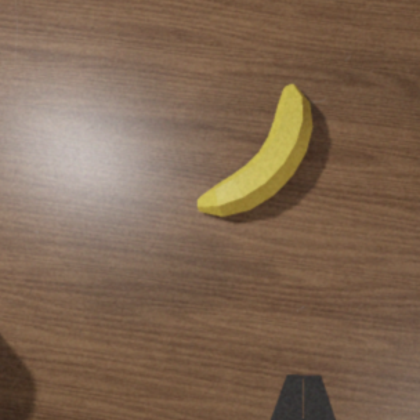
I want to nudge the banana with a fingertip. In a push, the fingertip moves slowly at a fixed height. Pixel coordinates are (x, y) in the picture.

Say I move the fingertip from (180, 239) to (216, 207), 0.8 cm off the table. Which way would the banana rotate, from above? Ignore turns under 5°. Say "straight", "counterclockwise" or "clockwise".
straight
